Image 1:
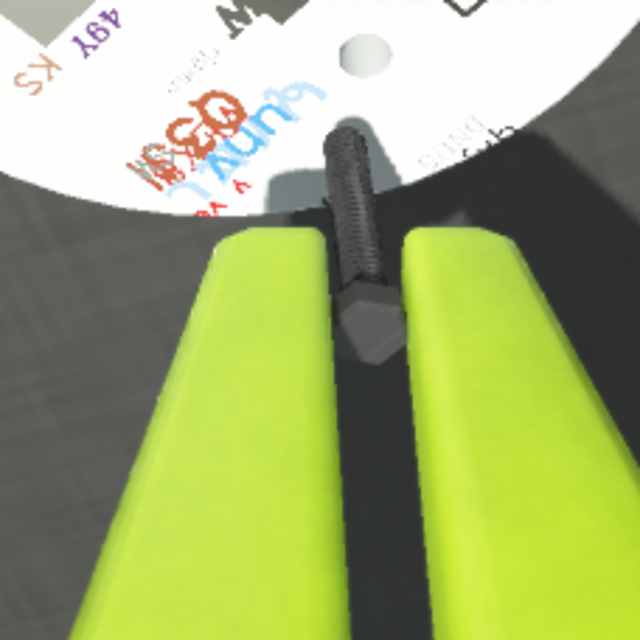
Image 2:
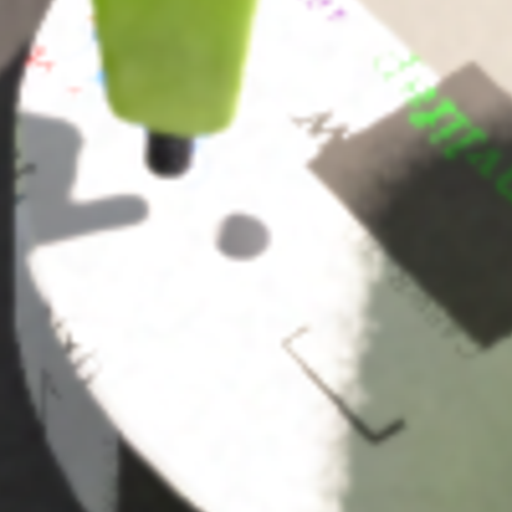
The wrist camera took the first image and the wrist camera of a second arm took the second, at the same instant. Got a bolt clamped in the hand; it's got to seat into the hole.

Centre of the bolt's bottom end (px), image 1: [344, 142]
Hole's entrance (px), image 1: [365, 55]
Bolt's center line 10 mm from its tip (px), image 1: [356, 235]
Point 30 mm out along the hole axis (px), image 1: [400, 355]
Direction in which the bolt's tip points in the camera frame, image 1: [-0.03, -0.58, 0.82]
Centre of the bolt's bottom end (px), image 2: [167, 162]
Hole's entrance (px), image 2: [240, 236]
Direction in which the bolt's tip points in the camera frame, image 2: [0.06, 0.61, 0.79]
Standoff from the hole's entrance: 3.8 mm
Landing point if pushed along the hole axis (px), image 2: [164, 202]
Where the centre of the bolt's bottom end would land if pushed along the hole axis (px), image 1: [340, 110]

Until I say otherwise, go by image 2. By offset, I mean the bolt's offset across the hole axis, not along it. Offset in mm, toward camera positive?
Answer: -1.8 mm

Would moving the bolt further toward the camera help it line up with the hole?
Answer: Yes

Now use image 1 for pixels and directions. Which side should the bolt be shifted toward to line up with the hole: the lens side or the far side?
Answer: the lens side
